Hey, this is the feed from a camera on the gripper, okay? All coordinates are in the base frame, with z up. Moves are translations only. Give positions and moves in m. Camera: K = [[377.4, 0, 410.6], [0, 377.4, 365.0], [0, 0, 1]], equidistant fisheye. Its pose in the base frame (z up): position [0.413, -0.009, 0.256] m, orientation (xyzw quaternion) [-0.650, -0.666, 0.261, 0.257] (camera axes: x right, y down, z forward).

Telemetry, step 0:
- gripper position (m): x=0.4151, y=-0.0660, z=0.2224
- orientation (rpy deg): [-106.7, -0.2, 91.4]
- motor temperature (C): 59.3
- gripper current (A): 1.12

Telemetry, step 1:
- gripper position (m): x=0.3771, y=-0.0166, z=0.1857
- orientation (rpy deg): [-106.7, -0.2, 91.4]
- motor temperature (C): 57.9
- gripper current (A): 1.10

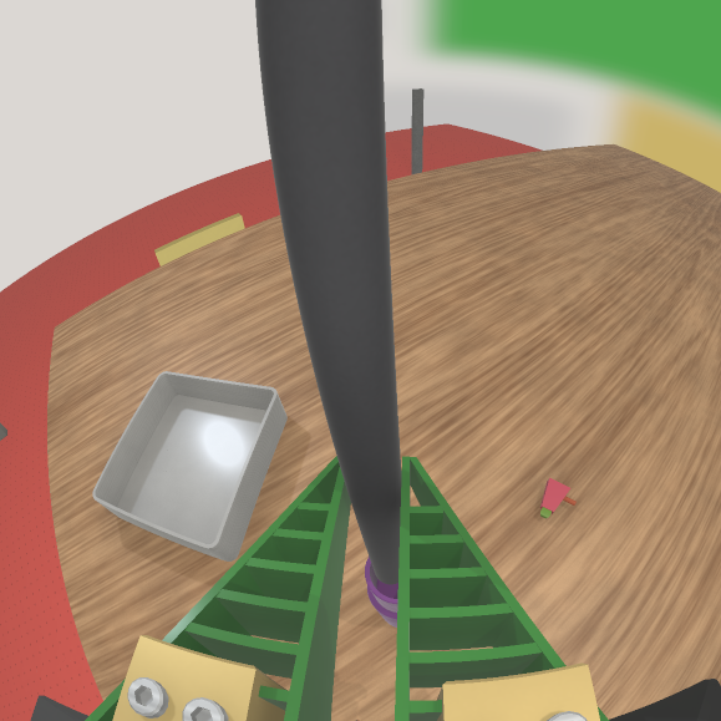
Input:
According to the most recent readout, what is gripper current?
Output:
1.10 A
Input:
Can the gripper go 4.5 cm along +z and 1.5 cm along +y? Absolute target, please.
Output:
x=0.3771, y=-0.0016, z=0.2307
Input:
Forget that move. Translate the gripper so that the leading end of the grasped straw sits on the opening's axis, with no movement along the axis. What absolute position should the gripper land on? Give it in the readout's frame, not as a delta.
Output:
x=0.3771, y=-0.0140, z=0.1857
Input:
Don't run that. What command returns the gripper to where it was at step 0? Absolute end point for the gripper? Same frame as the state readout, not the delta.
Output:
x=0.4151, y=-0.0660, z=0.2224
